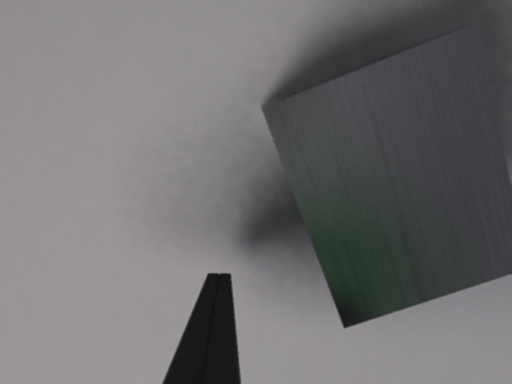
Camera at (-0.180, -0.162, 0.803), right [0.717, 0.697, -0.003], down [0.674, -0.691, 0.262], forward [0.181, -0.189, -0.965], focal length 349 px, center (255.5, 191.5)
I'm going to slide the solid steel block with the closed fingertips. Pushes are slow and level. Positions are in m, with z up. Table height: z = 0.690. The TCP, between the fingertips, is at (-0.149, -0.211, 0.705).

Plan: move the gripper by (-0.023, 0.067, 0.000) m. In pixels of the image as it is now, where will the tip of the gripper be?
(327, 69)

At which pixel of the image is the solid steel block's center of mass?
(380, 178)

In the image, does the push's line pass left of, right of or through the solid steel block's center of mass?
Left of it

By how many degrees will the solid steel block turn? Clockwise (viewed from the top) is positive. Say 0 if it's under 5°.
32

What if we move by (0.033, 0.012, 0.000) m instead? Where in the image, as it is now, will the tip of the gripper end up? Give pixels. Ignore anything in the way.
(318, 322)

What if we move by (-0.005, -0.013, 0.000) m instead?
(180, 298)

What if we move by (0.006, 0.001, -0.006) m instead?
(236, 283)

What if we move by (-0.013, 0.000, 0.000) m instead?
(188, 255)

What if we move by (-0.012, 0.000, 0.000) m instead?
(190, 257)
